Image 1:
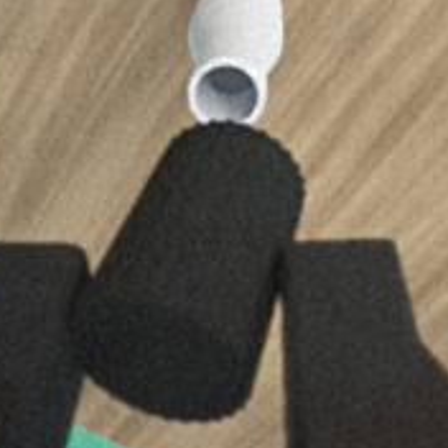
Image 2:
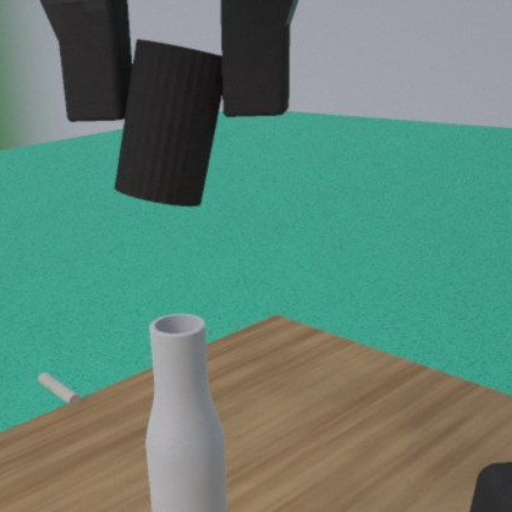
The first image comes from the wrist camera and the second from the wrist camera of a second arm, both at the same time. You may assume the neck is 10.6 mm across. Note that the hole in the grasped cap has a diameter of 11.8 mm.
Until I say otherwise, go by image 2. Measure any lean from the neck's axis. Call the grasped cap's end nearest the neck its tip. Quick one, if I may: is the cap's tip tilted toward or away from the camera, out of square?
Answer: Toward
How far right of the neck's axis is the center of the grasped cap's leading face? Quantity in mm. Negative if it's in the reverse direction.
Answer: -2
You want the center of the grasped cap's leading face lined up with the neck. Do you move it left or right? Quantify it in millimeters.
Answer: right, 2 mm
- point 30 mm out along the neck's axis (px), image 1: (209, 213)
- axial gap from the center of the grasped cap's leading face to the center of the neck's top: 24 mm
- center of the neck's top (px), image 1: (226, 95)
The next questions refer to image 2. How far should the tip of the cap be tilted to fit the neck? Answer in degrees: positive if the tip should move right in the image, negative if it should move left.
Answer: +14°
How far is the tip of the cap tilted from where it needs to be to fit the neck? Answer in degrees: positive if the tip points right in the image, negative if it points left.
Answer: -14°
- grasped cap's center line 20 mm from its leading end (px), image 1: (171, 330)
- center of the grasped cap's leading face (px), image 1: (232, 183)
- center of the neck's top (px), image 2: (177, 324)
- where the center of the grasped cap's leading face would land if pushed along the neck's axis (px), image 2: (167, 324)
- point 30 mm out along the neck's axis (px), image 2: (166, 163)
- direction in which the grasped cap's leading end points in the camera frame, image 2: [-0.18, 0.92, 0.36]
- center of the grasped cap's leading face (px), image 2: (157, 196)
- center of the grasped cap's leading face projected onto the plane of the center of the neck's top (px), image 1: (240, 94)
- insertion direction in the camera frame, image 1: [-0.03, -0.43, 0.90]
